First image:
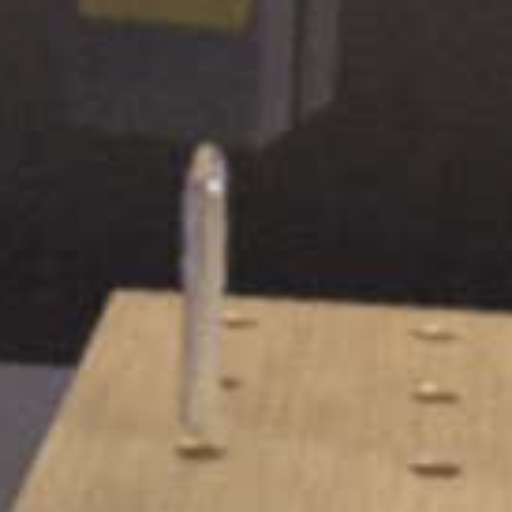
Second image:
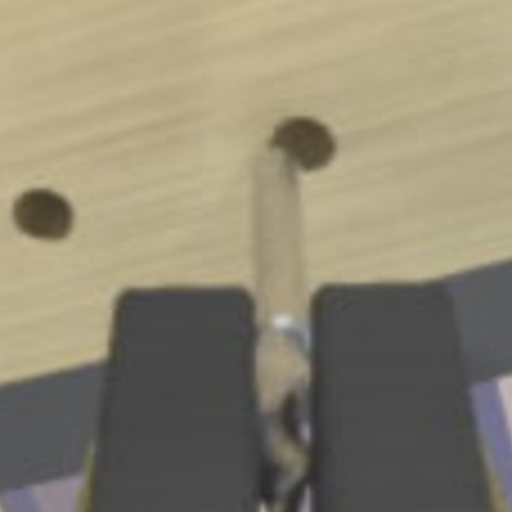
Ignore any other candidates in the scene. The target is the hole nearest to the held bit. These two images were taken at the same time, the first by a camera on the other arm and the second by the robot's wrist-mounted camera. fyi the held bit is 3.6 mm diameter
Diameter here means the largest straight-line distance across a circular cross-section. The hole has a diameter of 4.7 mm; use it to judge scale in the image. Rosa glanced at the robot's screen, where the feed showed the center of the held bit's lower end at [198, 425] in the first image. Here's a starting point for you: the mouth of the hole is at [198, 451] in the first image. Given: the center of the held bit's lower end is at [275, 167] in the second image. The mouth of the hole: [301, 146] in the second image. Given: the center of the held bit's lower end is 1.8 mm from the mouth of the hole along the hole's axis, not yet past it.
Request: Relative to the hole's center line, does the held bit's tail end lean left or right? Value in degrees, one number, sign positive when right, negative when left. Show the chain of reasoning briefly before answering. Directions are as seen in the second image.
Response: Leading end at [275, 167]
30 mm back along its center line: [284, 409]
If it were straight, that would be at [261, 408]
The difference has a component of 23.3 px right
At about 17.19 px/mm, that's 23.3 / 17.19 = 1.4 mm
Its tail end leans asin(1.4 / 30) = 3° that way, so its leading end points left
Final answer: 3

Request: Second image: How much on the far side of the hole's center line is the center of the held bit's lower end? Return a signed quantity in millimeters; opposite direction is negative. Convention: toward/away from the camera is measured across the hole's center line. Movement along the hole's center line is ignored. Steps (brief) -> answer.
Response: The second image: leading end at [275, 167], hole at [301, 146]
The first image: leading end at [198, 425], hole at [198, 451]
Let g be the gap along the axis, d the offset away from the second image's camera, and s the offset to the right in the second image
s ≈ -1.8 mm
In the second image it looks 1.6 mm out along the axis: 0.46 g + 0.89 d + 0.02 s = 1.6
In the first image it looks 2.3 mm out along the axis: 0.94 g + 0.14 d - 0.31 s = 2.3
Solving: g = 1.7 mm, d = 1.0 mm
Final answer: 1.0

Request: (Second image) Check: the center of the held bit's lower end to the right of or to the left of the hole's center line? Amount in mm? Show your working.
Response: Leading end at [275, 167], hole at [301, 146]
Gap along the axis ≈ 1.8 mm
Pushed straight in, it lands at [276, 156]
Its miss has a component of 24.5 px left
Scale that way ≈ 13.26 px/mm
Offset = 24.5 / 13.26 = 1.8 mm
Final answer: Left, 1.8 mm
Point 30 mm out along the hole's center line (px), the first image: [215, 126]
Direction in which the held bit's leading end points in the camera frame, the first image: [0.02, 0.92, 0.39]
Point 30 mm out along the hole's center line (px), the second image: [294, 380]
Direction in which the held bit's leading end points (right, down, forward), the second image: [0.03, -0.48, 0.87]
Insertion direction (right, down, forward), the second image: [0.07, -0.48, 0.87]
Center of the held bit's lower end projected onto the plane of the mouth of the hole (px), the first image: [197, 443]

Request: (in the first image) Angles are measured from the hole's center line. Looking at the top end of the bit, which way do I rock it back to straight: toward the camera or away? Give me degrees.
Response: Away from the camera, 2°

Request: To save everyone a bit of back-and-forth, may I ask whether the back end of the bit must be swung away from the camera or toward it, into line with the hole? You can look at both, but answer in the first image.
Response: Away
